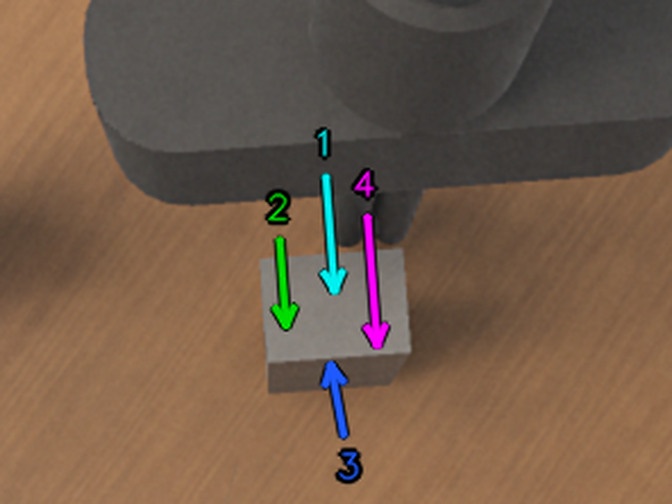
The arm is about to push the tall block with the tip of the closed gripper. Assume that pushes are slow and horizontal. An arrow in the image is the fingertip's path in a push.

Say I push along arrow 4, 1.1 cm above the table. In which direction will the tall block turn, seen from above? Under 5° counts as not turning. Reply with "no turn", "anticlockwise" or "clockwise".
clockwise
